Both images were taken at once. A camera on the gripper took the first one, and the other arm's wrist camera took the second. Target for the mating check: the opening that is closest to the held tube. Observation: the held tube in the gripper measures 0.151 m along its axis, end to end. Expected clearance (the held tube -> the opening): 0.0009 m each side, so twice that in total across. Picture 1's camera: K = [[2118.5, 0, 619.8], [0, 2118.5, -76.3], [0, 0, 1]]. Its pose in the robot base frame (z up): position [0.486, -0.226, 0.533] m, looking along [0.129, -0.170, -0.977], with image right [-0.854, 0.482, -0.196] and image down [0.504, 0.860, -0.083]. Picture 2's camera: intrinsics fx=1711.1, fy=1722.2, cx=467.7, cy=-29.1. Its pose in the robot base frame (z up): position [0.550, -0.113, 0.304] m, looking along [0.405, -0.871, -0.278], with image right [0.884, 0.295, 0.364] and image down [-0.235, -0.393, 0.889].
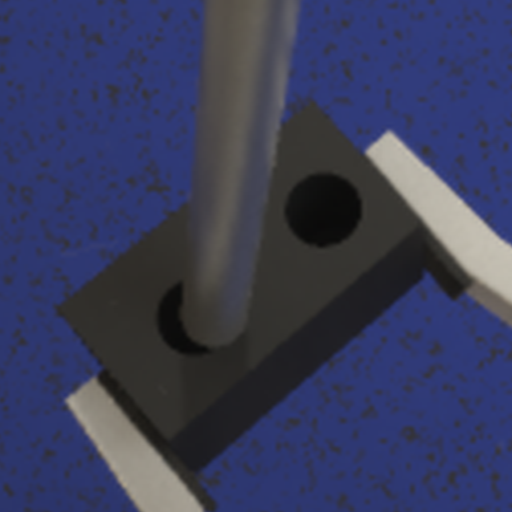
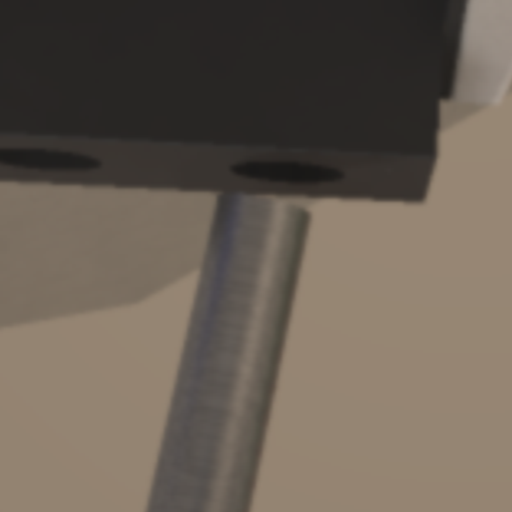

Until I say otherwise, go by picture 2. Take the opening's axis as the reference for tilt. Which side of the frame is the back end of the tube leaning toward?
Left

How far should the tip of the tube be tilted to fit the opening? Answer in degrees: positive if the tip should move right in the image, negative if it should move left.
-8°

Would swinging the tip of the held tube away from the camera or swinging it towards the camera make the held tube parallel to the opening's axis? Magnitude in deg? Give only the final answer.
towards, 1°

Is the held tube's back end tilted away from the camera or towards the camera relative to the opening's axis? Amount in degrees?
towards, 1°

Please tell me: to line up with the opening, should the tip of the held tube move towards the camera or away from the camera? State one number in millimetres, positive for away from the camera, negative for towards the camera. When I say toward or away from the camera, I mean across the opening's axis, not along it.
2.1

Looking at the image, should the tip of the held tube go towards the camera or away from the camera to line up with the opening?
away

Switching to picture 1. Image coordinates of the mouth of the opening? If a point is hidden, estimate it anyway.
[196, 316]

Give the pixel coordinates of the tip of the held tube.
[214, 314]

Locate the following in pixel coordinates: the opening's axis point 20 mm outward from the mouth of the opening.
[178, 281]

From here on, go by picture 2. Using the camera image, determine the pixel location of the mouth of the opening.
[287, 172]

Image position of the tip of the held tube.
[264, 206]

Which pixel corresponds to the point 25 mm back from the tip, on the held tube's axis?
[198, 507]

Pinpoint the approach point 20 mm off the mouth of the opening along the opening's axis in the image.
[270, 408]

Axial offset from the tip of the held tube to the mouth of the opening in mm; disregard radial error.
3.4 mm

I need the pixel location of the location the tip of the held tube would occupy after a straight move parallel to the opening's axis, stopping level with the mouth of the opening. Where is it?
[267, 166]

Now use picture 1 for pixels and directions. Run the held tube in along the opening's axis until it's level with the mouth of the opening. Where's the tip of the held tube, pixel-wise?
[217, 320]
